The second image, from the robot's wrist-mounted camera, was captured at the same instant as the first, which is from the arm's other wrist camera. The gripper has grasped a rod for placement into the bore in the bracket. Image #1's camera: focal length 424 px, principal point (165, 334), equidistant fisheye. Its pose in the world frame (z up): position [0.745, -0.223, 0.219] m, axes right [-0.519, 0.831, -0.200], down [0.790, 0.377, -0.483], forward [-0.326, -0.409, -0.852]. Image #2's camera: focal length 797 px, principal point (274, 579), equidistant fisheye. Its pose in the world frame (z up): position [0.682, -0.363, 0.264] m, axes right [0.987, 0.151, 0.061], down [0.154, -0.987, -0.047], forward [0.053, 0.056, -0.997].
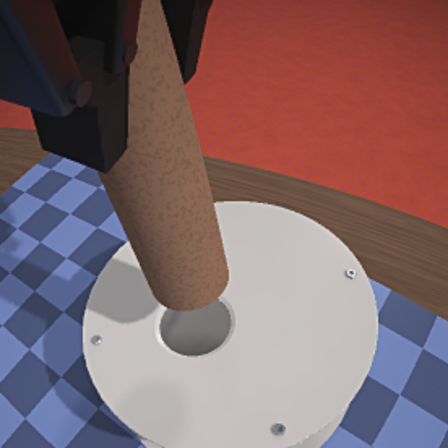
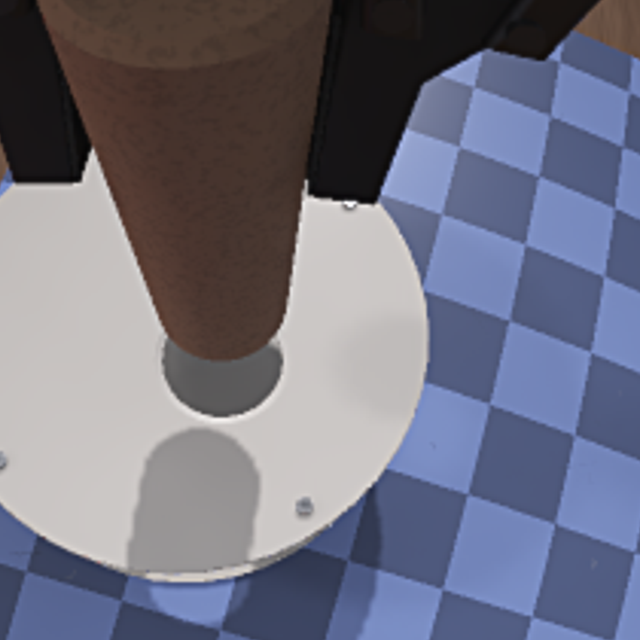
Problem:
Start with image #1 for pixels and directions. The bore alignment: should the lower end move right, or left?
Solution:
left
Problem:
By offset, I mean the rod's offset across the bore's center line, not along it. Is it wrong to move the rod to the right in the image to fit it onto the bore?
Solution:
Yes
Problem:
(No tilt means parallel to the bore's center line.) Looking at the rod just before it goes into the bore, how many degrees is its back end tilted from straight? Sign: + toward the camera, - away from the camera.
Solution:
-4°
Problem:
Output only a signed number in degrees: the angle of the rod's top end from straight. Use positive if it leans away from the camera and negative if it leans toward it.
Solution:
4
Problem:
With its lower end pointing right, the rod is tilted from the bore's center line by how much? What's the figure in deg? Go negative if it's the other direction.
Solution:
2
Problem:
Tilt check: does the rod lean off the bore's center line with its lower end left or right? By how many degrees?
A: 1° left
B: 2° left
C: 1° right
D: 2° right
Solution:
D
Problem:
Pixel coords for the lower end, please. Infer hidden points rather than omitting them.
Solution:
(190, 281)
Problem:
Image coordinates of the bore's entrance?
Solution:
(194, 322)
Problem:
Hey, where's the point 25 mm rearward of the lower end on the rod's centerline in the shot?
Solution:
(175, 236)
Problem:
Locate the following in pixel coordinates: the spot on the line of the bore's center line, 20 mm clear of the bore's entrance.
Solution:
(187, 298)
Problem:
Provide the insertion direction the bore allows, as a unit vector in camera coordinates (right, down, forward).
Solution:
[0.20, 0.48, 0.85]
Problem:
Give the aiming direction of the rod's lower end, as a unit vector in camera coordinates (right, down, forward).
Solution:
[0.25, 0.53, 0.81]
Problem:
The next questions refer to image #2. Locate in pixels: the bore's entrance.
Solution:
(222, 358)
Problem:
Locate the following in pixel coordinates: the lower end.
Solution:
(222, 301)
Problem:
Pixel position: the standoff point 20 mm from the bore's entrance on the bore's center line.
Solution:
(222, 333)
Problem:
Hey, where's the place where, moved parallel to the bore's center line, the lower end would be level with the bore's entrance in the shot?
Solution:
(222, 346)
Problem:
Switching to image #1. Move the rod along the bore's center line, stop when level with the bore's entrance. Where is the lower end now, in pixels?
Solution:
(201, 324)
